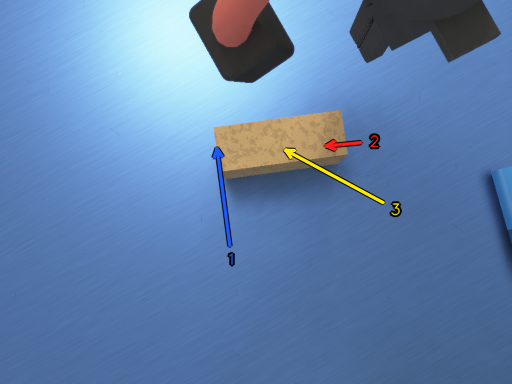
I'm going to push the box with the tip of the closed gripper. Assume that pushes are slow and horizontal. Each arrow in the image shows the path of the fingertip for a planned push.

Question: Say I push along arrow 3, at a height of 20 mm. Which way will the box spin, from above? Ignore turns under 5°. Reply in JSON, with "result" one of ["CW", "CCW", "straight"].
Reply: {"result": "CCW"}
